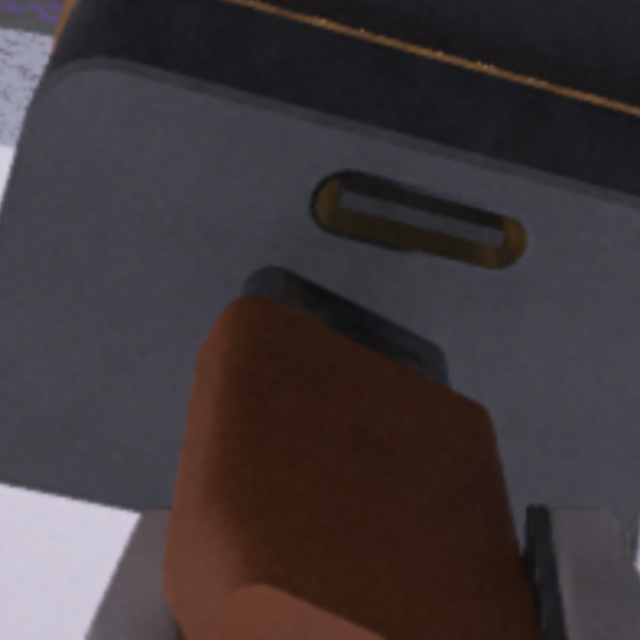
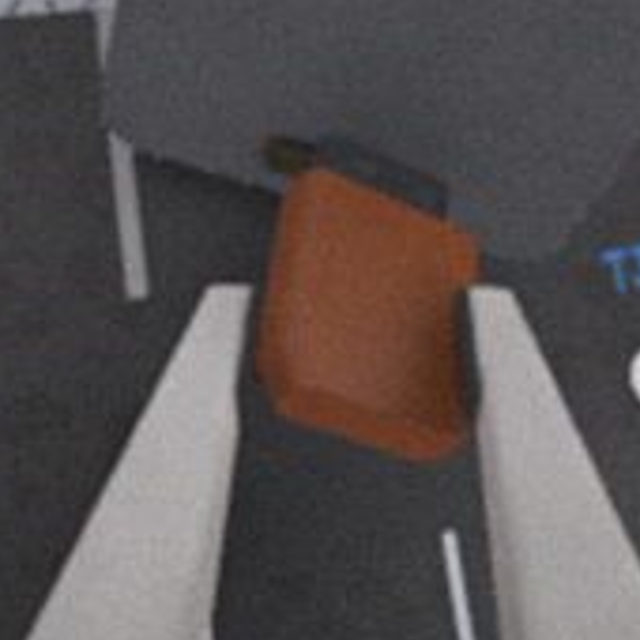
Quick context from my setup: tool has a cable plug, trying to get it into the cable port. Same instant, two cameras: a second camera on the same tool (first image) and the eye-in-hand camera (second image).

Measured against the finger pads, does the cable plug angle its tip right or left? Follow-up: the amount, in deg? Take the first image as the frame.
3° left
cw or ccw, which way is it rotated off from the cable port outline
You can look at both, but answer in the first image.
cw
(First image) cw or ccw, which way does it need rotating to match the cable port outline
ccw
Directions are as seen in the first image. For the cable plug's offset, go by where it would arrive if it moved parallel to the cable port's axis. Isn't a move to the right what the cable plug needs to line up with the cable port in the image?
Yes
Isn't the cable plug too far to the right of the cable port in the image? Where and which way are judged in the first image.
No
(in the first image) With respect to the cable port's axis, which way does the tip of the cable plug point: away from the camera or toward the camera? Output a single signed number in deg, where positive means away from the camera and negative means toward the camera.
+6
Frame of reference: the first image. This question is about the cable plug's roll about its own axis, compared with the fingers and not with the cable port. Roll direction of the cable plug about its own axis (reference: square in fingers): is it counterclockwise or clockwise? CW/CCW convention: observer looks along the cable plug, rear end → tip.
clockwise
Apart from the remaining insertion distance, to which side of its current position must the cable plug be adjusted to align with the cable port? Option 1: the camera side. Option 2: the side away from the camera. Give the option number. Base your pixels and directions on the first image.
1
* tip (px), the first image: [344, 329]
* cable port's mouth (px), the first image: [423, 223]
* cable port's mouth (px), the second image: [331, 168]
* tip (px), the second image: [383, 170]
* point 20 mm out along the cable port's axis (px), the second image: [320, 247]
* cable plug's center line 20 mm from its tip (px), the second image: [378, 265]
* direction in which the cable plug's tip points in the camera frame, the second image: [0.05, -0.68, 0.74]
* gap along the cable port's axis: 8.7 mm
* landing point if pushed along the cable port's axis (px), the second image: [385, 138]
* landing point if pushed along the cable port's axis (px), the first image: [342, 280]
